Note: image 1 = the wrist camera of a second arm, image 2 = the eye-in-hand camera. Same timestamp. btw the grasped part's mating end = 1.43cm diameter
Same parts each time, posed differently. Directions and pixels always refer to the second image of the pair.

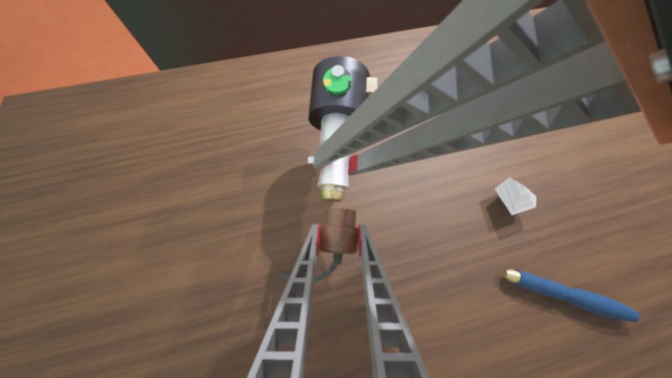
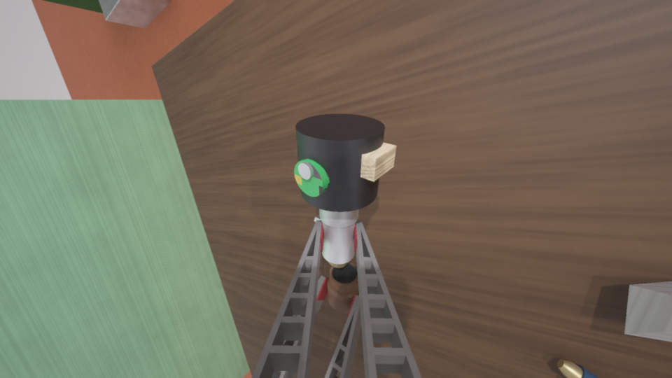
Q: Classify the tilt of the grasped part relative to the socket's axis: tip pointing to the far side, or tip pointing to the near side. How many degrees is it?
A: far side, 1 deg

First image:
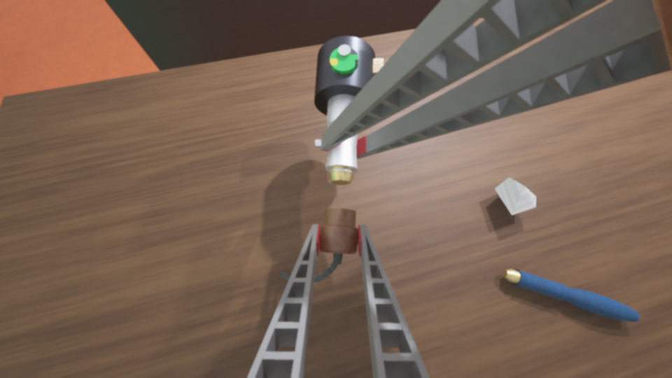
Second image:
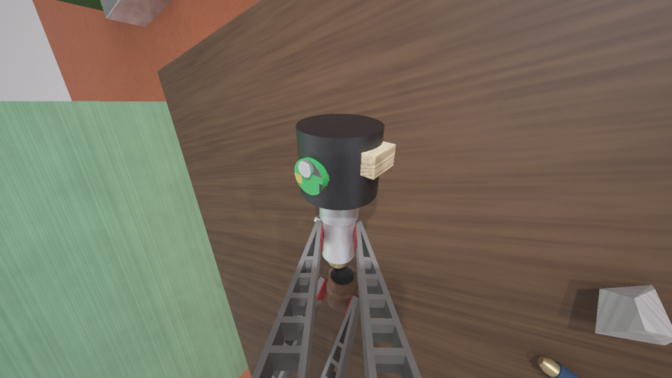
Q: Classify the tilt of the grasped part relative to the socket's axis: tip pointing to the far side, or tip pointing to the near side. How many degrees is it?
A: 0 deg

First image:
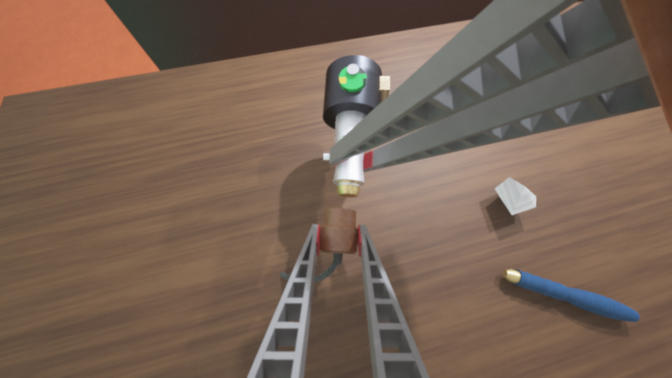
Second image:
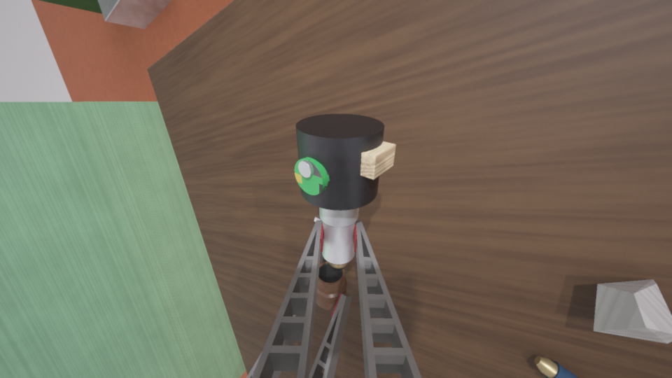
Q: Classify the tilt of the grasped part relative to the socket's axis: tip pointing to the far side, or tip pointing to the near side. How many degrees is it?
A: 0 deg

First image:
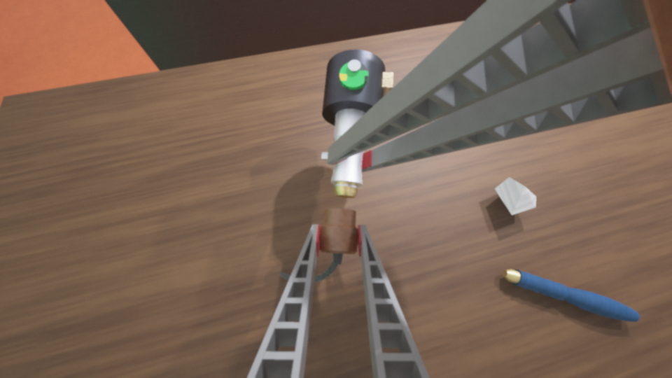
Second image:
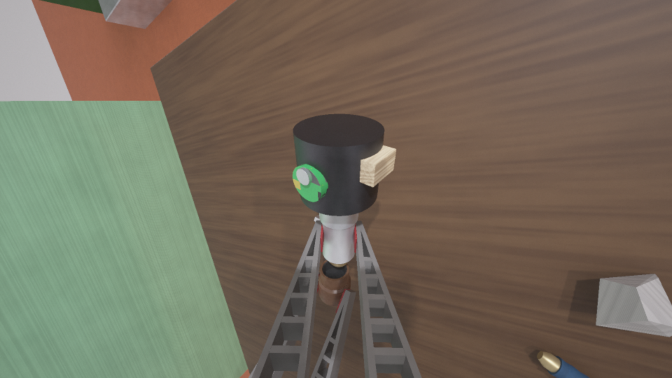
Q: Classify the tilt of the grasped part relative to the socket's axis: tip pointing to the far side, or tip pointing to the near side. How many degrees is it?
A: far side, 4 deg

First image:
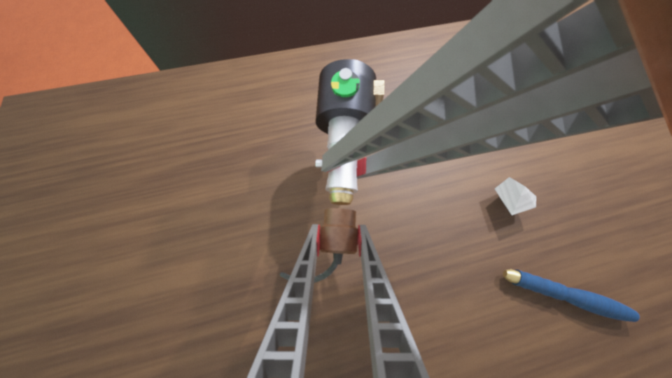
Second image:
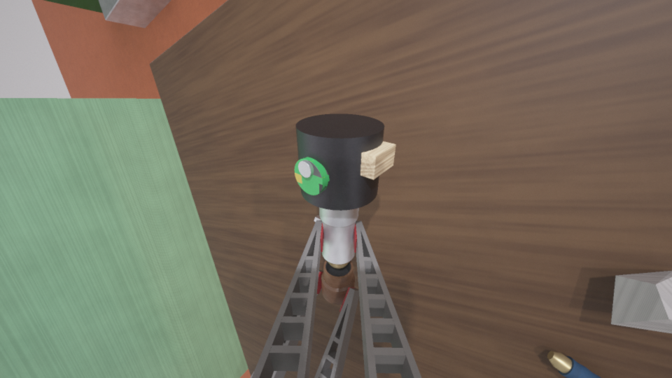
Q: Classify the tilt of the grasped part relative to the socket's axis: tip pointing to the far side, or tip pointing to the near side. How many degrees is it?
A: 0 deg
